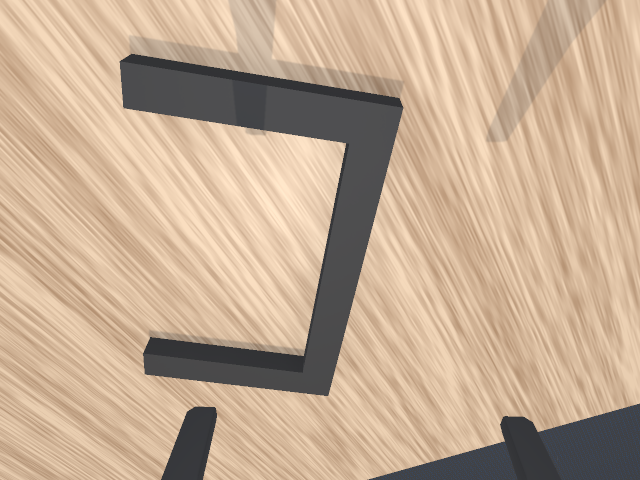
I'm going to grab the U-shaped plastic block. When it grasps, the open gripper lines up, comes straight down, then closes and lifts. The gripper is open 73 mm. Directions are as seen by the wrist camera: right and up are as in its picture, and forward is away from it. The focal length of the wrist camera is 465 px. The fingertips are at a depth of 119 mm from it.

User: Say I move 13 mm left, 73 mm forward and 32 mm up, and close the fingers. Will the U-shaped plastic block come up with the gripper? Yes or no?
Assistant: Yes

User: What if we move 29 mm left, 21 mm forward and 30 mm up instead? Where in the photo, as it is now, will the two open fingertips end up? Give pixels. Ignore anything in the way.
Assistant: (136, 285) and (377, 292)

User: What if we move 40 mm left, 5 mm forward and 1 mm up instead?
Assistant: (69, 401) and (342, 410)

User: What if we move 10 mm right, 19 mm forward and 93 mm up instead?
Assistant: (263, 75) and (509, 82)
